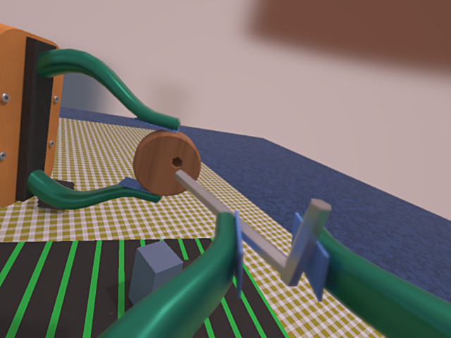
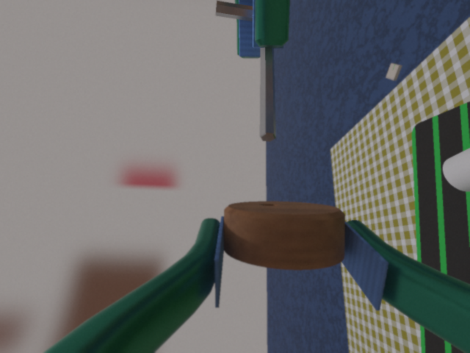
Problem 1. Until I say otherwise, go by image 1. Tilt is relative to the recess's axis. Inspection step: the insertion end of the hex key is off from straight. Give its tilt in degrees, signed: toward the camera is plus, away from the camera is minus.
15°
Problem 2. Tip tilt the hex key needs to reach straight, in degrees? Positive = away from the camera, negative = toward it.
+15°
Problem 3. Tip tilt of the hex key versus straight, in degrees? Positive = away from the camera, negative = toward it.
-15°
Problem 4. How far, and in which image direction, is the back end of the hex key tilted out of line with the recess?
21° to the right
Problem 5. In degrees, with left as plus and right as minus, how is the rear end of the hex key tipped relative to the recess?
-21°
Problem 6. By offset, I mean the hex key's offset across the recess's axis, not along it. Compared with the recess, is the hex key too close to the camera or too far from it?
Too close
